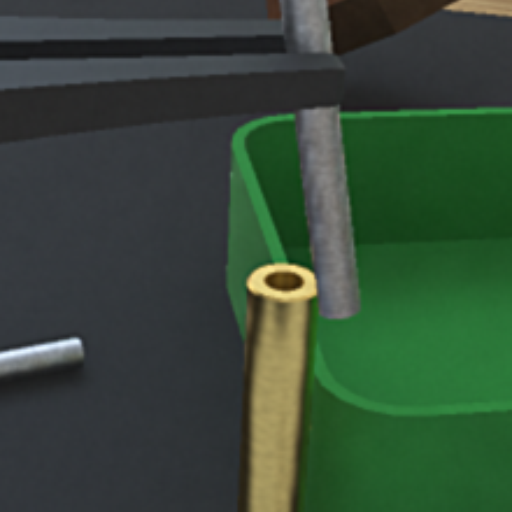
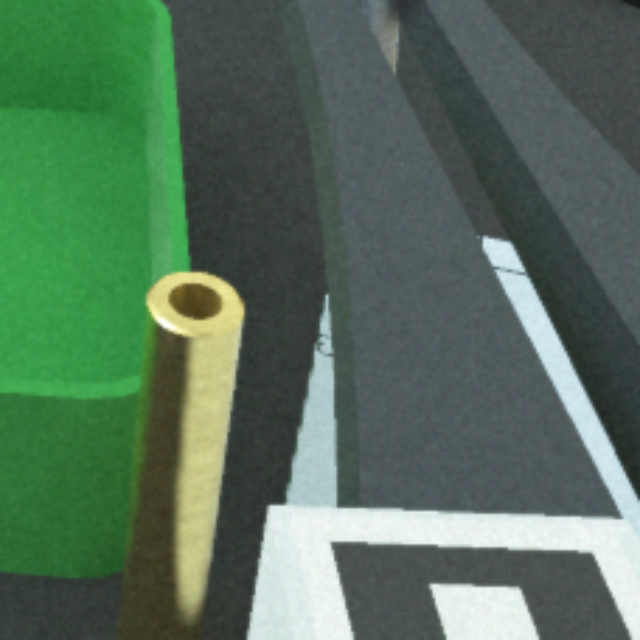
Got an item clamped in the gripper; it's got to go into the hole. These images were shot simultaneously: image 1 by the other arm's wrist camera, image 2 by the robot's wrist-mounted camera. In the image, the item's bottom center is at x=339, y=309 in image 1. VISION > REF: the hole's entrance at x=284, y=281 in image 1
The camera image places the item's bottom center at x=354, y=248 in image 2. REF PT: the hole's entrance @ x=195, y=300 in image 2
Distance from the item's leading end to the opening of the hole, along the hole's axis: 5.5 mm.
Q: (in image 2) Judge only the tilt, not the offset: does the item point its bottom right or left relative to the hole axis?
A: right
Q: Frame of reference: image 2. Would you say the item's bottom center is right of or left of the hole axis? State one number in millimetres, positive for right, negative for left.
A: +16.2
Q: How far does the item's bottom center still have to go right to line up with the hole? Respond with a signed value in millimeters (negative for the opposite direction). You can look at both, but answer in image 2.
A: -16.2
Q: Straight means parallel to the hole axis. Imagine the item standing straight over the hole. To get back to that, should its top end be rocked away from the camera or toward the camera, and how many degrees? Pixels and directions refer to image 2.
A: Away from the camera, 10 degrees.
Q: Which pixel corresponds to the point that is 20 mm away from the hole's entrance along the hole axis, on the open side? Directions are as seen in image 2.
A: x=212, y=151
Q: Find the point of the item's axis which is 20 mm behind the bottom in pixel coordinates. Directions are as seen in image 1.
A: x=323, y=173
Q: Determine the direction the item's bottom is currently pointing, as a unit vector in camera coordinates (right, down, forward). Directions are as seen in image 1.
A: [0.12, 0.89, 0.43]
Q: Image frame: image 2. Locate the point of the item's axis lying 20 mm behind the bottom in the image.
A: x=362, y=112
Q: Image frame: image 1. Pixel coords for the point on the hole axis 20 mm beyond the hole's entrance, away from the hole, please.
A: x=291, y=158
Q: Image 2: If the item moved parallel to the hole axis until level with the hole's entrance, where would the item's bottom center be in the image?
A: x=348, y=286
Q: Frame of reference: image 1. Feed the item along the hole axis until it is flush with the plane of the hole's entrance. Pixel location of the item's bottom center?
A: x=337, y=342
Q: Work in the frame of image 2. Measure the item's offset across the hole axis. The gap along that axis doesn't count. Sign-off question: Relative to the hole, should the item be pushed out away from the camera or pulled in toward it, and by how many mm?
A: In toward the camera, 7.6 mm
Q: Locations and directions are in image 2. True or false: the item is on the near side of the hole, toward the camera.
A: False
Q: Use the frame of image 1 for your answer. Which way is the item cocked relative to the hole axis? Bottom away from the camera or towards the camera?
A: towards
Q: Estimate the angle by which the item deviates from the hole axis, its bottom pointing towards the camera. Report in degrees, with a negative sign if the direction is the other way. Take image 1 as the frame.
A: +5
